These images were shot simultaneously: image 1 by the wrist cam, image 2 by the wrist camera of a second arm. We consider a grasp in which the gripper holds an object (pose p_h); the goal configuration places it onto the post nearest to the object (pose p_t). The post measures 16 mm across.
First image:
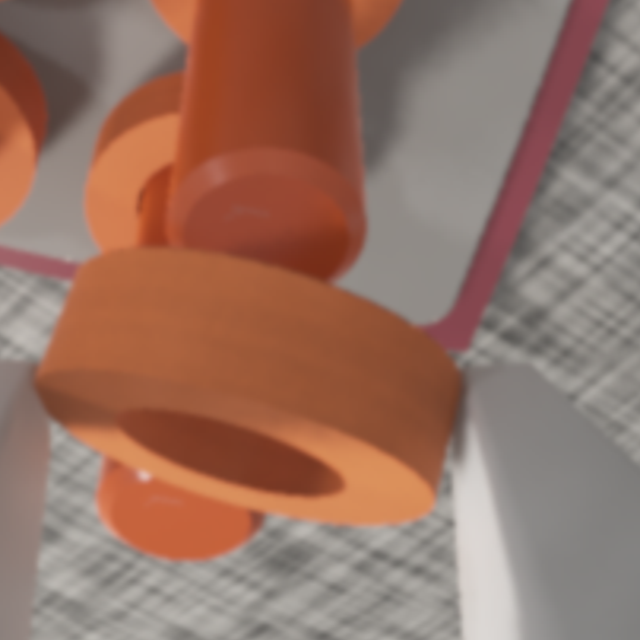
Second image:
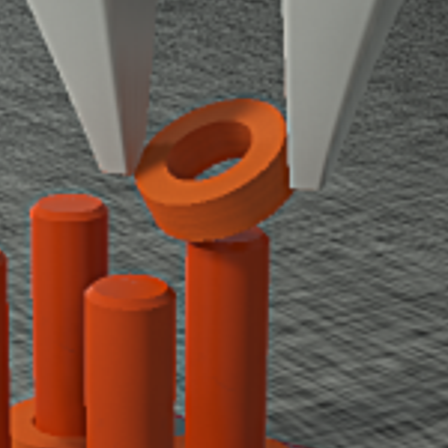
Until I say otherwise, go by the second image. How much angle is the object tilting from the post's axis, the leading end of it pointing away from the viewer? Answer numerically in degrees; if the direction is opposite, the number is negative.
+22
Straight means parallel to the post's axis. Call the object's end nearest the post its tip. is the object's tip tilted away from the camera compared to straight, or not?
yes
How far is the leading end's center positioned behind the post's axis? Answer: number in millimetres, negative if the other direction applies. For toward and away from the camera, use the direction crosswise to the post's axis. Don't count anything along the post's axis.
-2
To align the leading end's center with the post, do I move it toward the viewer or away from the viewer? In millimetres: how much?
2 mm away
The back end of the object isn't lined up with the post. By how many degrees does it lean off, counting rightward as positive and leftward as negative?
-21°
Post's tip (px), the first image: (266, 240)
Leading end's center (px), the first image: (266, 339)
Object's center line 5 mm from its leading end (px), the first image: (247, 400)
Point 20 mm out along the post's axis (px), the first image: (260, 422)
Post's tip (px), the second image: (228, 231)
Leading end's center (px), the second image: (226, 188)
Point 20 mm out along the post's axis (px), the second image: (229, 131)
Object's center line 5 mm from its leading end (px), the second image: (217, 168)
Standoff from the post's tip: 9 mm
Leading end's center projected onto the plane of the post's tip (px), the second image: (226, 235)
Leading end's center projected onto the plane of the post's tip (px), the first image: (268, 260)
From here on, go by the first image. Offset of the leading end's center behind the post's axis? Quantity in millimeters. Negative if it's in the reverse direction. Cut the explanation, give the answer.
+2
